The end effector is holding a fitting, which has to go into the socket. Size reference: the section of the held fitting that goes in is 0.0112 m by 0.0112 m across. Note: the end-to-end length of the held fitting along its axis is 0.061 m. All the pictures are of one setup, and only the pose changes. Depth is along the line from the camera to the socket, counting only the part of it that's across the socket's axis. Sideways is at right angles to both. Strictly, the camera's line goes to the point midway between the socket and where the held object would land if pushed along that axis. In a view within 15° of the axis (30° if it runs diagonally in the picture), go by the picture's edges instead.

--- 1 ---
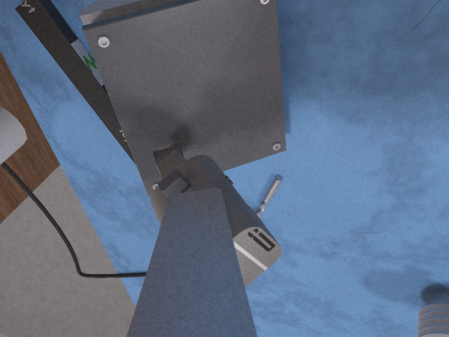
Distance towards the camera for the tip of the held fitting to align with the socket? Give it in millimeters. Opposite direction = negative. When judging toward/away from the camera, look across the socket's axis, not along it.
-5
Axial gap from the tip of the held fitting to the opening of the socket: 12 mm

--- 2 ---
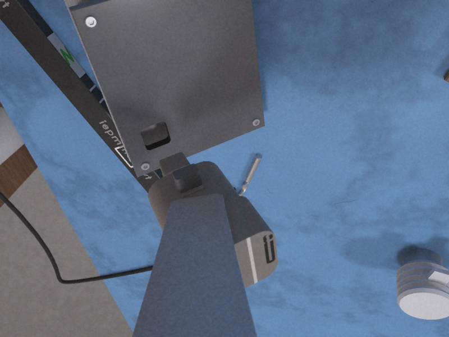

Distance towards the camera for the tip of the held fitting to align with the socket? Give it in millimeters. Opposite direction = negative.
0

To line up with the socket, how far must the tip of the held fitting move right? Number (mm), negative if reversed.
0
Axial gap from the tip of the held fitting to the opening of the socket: 26 mm

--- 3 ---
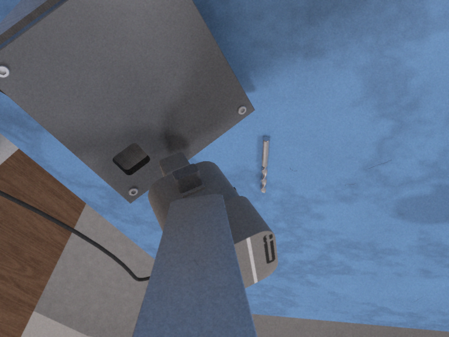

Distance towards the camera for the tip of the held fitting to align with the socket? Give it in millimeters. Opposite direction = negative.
5

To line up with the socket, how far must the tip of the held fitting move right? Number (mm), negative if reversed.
-15
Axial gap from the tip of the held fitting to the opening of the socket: 10 mm

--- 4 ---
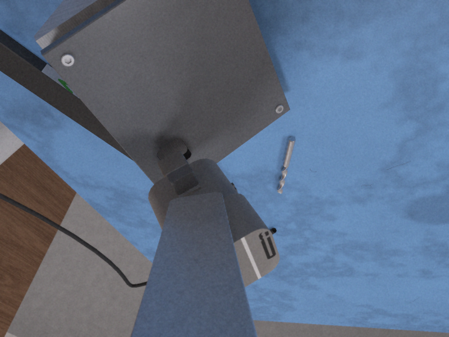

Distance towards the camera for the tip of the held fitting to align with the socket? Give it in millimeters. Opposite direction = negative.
1

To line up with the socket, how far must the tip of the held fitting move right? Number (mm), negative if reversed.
3
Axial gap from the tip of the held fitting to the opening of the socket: 4 mm

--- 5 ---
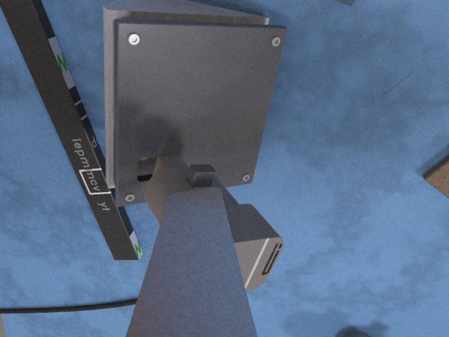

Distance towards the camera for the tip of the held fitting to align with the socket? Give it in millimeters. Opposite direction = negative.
-5

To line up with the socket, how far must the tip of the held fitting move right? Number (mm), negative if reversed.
-6
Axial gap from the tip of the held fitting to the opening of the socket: 10 mm

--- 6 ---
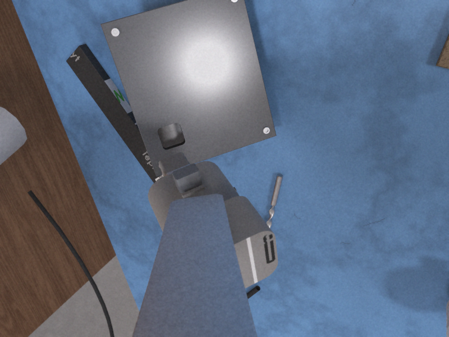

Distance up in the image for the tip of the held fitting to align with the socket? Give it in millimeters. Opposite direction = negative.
1

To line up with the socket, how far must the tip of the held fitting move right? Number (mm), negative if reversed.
4

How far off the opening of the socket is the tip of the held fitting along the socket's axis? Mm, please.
Unclear when looking along the axis: about 41 to 64 mm. A look from the side would settle it.

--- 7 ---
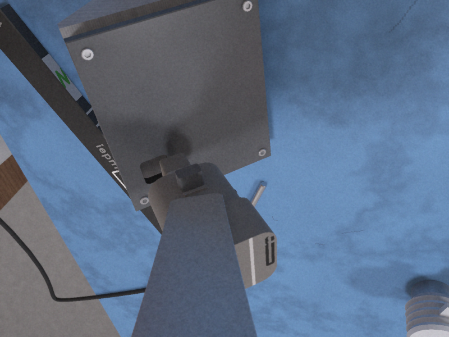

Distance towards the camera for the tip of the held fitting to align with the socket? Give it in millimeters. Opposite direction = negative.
-3

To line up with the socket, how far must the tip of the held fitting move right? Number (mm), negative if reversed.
-7
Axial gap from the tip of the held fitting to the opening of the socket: 8 mm

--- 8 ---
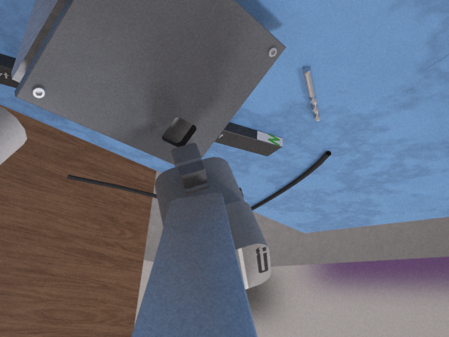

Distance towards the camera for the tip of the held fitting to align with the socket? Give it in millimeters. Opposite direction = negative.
2

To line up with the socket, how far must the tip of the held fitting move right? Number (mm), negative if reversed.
3
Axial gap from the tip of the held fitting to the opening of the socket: 12 mm
